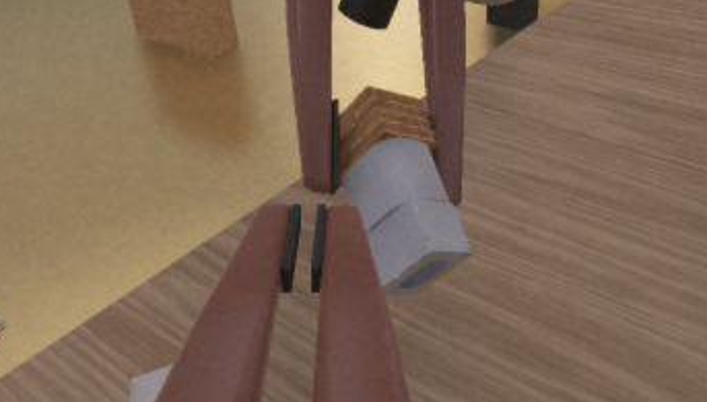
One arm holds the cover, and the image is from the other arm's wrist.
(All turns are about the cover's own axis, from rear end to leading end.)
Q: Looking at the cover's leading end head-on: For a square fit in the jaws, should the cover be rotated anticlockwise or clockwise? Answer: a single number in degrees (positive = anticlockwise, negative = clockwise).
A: 18.8
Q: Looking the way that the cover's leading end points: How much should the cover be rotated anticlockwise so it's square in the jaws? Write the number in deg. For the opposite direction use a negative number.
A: -18.8
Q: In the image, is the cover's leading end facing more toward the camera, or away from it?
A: Toward
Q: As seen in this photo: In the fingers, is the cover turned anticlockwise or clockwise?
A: Clockwise
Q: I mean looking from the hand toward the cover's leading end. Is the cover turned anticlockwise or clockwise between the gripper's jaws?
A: Anticlockwise
